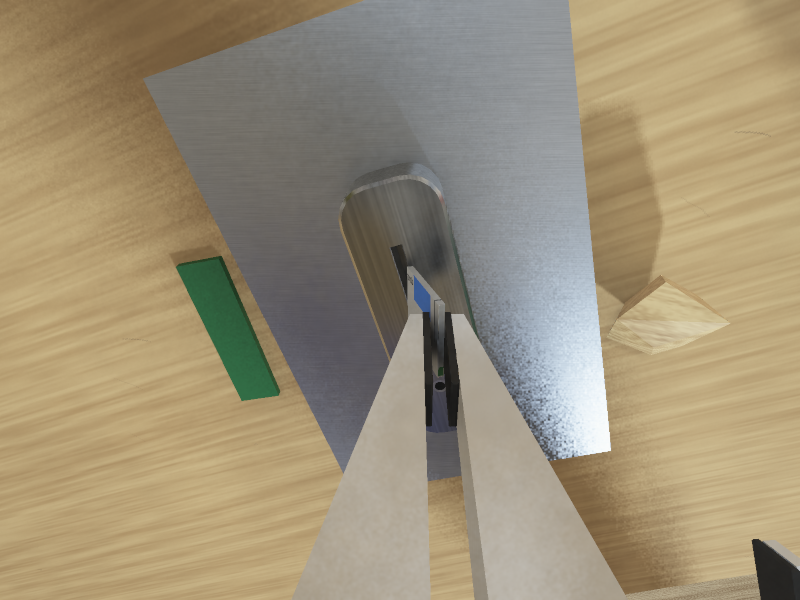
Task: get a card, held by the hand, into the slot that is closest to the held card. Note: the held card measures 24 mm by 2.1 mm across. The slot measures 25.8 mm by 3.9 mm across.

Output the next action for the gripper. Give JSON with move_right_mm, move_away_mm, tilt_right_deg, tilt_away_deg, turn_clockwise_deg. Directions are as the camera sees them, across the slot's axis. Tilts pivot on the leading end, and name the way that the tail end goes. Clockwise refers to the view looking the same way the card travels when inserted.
{"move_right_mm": -1.6, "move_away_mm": -5.7, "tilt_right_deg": -17, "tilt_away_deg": 6, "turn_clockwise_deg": -15}
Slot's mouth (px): (406, 279)
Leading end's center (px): (410, 298)
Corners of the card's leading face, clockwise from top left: (406, 266), (412, 265), (413, 328), (408, 329)
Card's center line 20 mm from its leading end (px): (428, 323)
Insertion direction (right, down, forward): [0.03, -0.50, 0.87]
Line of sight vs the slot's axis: 27°
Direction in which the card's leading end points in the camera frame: [-0.26, -0.40, 0.88]
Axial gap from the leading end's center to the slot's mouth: 3.2 mm
